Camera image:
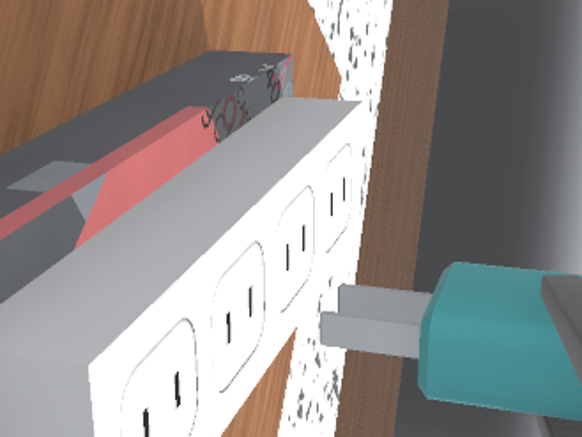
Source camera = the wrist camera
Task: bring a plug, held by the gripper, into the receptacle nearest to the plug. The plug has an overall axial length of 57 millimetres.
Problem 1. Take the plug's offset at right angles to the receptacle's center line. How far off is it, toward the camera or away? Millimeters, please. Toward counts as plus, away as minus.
+10.3 mm
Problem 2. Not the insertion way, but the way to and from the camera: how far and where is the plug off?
10.3 mm too close to the camera
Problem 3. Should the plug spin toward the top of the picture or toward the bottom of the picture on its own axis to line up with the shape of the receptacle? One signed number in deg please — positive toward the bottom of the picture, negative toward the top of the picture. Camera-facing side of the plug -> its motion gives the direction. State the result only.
0
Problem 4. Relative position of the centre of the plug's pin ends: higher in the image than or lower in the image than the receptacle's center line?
Higher
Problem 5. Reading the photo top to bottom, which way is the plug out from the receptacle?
Toward the top
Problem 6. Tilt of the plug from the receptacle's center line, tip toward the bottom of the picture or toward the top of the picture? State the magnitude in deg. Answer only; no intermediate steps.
0°
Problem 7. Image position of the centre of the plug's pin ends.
x=329, y=313
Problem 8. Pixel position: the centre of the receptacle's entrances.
x=239, y=314
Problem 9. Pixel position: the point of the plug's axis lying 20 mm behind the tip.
x=437, y=326
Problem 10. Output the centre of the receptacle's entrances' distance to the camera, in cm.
20.6 cm
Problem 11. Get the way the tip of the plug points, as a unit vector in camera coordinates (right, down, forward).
[-0.95, -0.11, 0.30]
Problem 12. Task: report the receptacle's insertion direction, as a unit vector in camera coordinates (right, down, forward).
[-0.95, -0.11, 0.30]
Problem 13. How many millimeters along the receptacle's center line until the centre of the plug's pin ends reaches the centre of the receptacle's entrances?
20.8 mm
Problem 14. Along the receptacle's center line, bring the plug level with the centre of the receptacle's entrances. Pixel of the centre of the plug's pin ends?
x=224, y=300
